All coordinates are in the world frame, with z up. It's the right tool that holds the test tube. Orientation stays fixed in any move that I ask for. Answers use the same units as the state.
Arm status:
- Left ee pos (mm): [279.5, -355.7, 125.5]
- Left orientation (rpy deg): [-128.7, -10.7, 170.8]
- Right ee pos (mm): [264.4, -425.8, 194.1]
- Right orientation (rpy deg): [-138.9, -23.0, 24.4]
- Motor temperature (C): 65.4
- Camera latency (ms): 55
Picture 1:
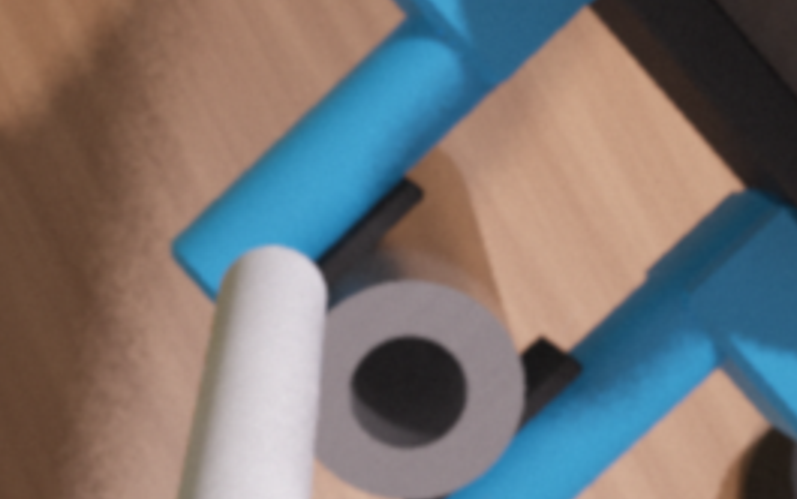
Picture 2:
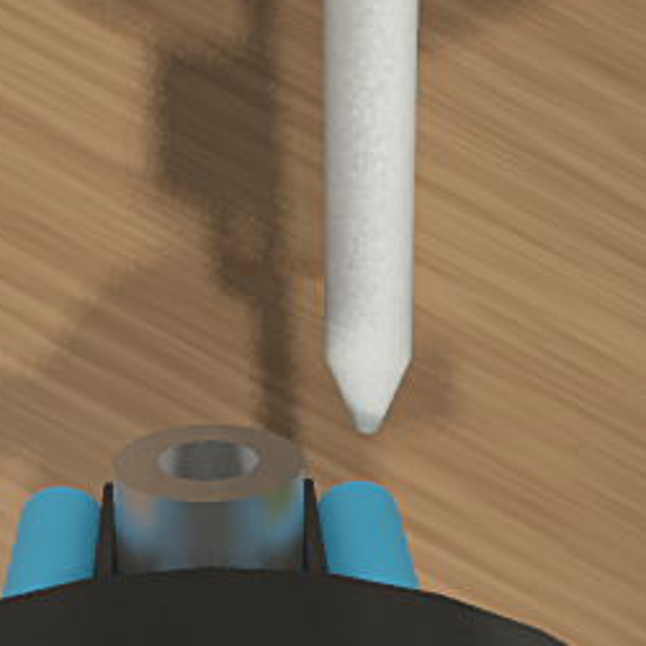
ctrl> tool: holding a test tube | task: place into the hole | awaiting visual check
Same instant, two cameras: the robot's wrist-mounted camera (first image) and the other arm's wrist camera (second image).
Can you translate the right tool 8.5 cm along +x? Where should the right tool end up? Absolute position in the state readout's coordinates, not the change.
[349.4, -425.8, 194.1]
